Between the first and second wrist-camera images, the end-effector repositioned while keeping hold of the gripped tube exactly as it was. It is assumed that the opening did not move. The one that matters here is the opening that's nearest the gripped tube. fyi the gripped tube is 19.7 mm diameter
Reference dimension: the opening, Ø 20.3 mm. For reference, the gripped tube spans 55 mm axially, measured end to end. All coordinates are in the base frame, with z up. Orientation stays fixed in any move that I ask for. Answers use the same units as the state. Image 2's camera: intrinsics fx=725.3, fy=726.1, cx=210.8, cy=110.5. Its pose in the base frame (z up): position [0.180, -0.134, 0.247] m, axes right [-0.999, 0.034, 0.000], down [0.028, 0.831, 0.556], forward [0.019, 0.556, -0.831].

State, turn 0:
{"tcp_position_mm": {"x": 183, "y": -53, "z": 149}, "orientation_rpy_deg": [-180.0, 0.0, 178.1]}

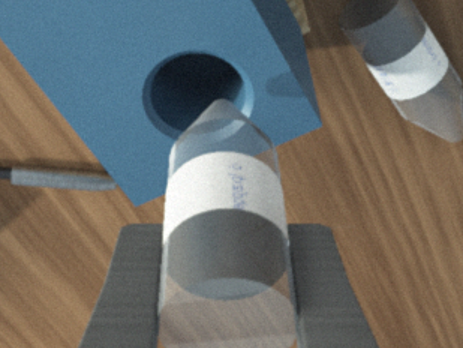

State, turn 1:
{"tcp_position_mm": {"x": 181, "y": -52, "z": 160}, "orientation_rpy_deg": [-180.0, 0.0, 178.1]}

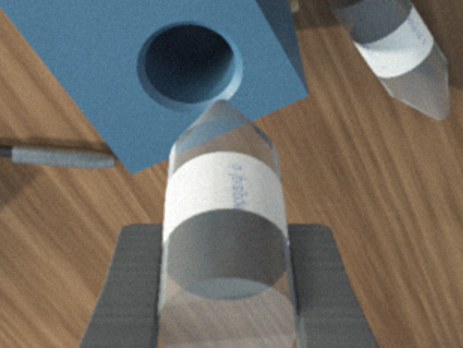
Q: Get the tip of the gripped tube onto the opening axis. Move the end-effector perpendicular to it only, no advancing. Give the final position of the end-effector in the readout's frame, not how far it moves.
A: {"x": 188, "y": -52, "z": 160}
